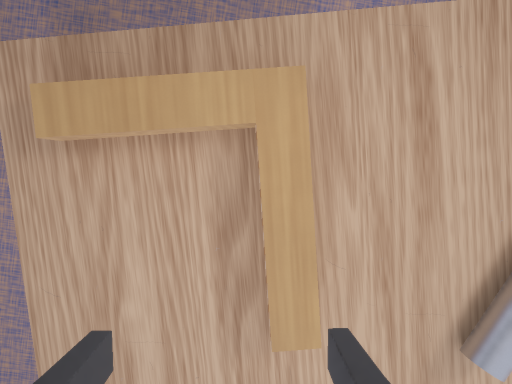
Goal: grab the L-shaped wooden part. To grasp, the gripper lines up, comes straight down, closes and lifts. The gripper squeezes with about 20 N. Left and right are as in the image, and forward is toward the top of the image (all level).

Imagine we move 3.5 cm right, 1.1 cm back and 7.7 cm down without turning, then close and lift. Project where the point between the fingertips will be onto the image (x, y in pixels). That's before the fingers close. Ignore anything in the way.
(292, 294)

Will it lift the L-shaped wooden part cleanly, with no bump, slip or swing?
No.
